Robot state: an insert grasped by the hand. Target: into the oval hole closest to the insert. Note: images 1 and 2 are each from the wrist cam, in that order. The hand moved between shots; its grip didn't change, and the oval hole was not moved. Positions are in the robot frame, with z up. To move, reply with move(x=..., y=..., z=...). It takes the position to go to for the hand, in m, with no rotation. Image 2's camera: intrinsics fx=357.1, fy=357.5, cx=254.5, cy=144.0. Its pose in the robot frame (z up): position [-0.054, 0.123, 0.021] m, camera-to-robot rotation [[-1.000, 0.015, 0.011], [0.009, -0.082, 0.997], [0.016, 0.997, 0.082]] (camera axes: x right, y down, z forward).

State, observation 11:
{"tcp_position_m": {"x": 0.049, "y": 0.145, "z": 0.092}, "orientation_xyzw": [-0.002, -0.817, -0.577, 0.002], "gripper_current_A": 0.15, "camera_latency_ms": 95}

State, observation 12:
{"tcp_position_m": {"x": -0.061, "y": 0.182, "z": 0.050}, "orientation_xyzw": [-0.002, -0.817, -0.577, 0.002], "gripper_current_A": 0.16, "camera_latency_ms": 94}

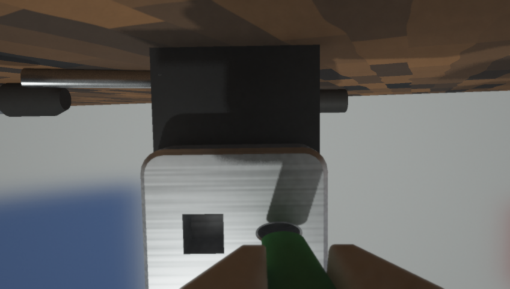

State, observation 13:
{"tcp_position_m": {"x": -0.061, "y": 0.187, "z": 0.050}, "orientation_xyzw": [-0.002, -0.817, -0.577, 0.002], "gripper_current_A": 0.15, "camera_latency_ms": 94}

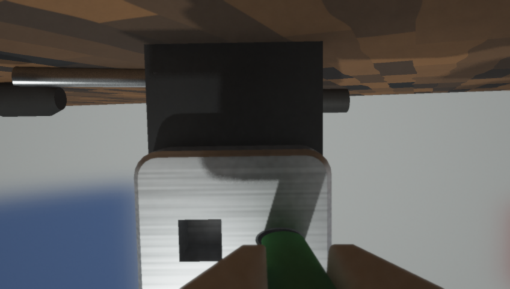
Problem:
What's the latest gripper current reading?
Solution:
0.15 A
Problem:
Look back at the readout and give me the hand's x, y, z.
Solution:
{"x": -0.061, "y": 0.187, "z": 0.050}
